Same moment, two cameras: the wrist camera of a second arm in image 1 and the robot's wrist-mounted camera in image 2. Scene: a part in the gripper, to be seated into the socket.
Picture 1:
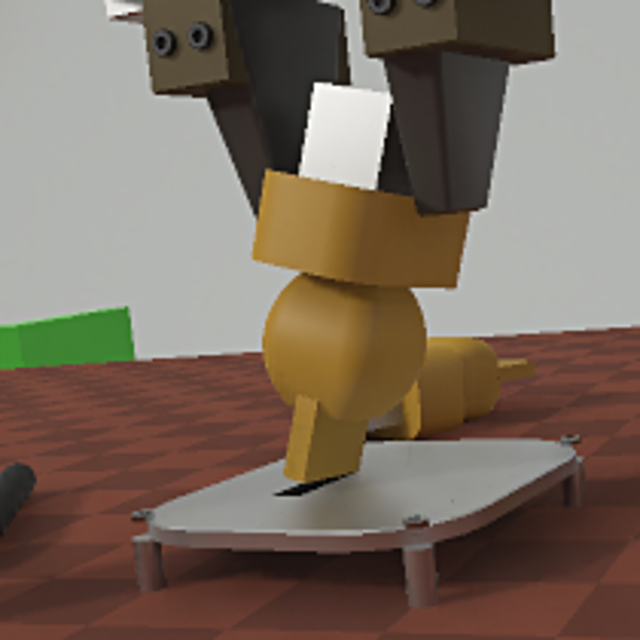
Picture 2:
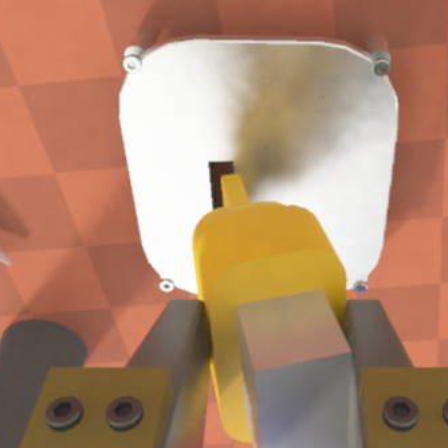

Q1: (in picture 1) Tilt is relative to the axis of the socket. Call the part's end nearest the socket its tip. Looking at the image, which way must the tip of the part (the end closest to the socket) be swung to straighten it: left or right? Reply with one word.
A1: right
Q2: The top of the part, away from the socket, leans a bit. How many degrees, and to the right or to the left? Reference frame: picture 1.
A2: 16° to the right
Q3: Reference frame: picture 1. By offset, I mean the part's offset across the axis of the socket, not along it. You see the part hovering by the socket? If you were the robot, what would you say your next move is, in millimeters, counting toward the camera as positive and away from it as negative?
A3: -2.9 mm
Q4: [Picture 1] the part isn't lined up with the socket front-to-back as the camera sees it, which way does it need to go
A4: back, away from the camera
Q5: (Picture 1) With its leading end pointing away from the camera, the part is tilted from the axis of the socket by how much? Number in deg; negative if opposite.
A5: 3
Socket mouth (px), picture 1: (317, 482)
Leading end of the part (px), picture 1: (322, 474)
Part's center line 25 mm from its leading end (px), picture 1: (345, 347)
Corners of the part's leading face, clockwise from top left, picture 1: (284, 477), (339, 466), (357, 471), (303, 483)
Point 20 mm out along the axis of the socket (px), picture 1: (306, 380)
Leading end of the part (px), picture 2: (232, 209)
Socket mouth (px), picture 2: (223, 198)
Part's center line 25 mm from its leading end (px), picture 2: (251, 264)
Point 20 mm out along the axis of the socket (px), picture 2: (215, 249)
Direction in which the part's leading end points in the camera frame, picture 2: [-0.26, -0.50, 0.82]
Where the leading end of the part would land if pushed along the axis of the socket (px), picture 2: (232, 204)
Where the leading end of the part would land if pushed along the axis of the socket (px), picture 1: (323, 484)
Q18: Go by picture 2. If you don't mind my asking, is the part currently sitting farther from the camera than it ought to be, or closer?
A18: farther
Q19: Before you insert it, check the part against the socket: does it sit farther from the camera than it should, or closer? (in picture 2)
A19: Farther
